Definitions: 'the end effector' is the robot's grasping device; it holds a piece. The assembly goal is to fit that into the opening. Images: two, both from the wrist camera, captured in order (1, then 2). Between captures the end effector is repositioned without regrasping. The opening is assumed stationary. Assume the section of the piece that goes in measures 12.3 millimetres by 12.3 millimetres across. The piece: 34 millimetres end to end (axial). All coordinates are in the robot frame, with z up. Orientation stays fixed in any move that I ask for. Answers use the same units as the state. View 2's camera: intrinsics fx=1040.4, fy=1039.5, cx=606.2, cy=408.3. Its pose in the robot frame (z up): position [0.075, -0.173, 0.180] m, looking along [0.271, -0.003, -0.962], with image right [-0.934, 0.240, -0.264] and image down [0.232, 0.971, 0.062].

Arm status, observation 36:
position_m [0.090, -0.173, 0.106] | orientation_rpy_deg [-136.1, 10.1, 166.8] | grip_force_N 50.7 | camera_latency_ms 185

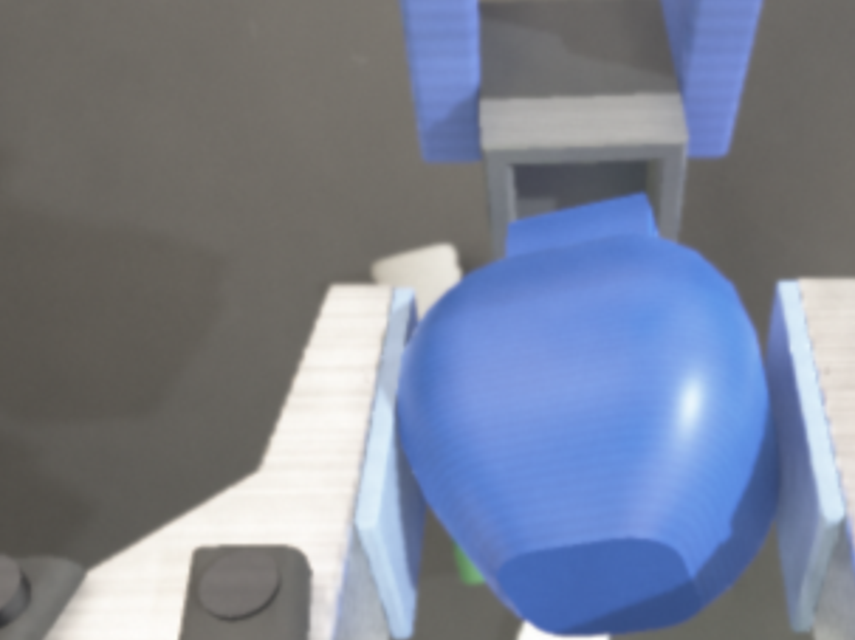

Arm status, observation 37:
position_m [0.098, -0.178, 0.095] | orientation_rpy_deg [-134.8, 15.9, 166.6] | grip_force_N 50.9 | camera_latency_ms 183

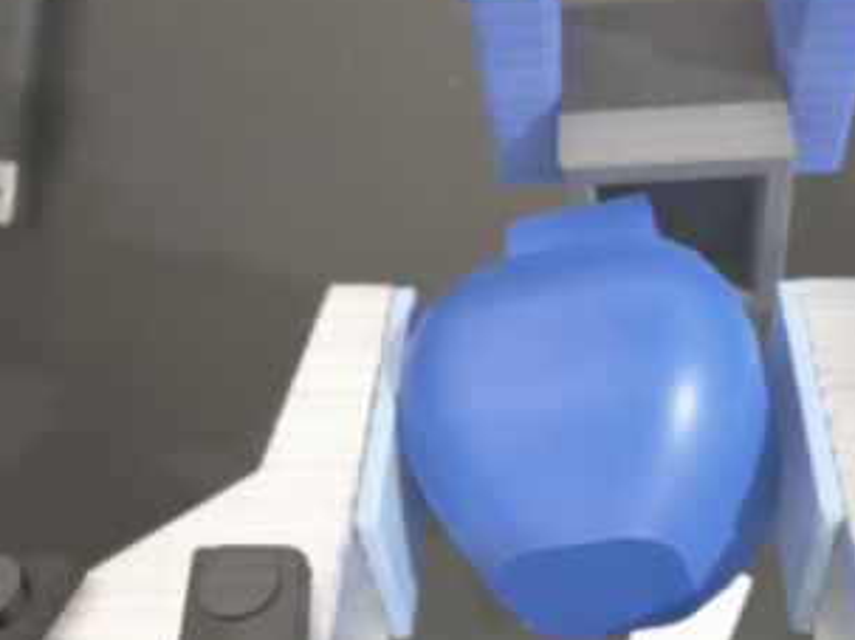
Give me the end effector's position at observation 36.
[0.090, -0.173, 0.106]
